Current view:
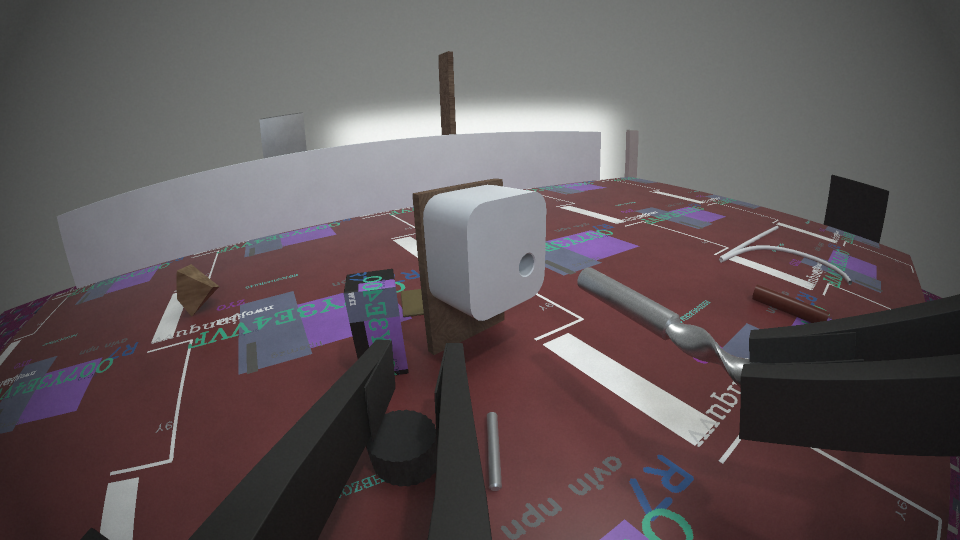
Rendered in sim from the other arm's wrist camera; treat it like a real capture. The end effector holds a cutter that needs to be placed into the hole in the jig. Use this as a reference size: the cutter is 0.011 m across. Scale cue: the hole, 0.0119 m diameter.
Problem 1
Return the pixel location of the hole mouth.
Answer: [527, 264]

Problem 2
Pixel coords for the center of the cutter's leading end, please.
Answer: [584, 277]

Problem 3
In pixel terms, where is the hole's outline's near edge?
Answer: [520, 262]

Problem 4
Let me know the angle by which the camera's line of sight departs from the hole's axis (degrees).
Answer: 53 deg

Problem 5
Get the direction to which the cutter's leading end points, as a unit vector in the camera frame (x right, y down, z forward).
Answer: [-0.44, -0.35, 0.83]

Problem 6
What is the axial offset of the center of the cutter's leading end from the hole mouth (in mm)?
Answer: 33.1 mm

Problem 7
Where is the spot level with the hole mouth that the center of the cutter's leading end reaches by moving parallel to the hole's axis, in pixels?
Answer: [531, 260]

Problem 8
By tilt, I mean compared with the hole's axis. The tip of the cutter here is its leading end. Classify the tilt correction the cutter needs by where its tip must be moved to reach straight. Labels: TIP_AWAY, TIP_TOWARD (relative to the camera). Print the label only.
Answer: TIP_TOWARD

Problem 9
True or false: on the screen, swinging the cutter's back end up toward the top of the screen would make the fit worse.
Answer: False

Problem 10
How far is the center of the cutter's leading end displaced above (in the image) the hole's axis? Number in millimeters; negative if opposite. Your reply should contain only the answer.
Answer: +3.1

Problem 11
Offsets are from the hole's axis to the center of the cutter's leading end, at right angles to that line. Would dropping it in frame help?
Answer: Yes

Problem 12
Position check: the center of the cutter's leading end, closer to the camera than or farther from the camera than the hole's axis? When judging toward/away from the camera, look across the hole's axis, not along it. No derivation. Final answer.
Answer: Farther

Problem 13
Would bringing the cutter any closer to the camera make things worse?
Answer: No

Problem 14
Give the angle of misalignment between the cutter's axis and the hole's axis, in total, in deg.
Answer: 16 deg
